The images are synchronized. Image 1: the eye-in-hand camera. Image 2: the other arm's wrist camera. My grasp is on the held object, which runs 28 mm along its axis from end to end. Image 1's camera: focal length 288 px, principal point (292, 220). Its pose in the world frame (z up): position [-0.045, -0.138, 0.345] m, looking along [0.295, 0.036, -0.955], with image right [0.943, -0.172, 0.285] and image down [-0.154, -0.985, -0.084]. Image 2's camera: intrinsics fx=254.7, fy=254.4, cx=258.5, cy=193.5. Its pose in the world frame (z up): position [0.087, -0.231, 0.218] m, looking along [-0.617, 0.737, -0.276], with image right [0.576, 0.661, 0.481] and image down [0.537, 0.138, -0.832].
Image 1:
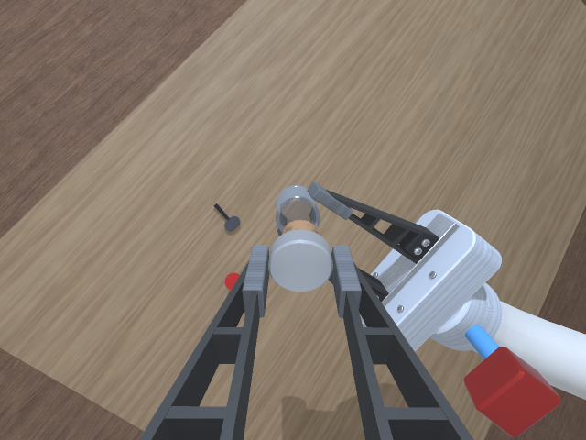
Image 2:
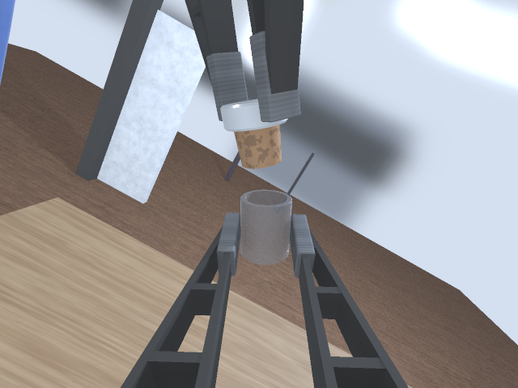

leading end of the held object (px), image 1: (299, 235)
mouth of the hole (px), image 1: (298, 218)
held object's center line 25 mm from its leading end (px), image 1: (300, 263)
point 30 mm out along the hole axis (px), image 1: (301, 237)
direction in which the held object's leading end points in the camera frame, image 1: [0.01, -0.48, 0.88]
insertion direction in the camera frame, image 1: [-0.03, -0.32, 0.95]
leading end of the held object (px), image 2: (261, 162)
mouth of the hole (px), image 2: (266, 197)
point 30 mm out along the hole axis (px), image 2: (268, 138)
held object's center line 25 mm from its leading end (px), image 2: (253, 108)
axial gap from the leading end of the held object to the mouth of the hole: 19 mm
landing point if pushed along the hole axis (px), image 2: (260, 198)
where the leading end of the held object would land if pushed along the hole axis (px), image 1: (298, 223)
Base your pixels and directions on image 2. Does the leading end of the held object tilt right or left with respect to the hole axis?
right
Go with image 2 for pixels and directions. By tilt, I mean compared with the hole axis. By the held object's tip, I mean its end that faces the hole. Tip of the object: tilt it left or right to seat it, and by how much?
Left by 9°
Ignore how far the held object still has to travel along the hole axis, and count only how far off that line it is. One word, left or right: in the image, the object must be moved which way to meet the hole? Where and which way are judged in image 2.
right
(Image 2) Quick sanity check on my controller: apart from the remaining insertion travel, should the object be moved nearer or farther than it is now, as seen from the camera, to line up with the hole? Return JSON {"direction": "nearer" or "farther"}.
{"direction": "farther"}
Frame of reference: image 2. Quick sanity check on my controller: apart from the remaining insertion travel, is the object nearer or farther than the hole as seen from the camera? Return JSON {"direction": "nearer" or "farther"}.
{"direction": "nearer"}
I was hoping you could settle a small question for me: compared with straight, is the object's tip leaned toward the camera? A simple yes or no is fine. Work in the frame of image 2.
No
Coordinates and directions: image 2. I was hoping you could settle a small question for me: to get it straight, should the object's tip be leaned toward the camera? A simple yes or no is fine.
Yes
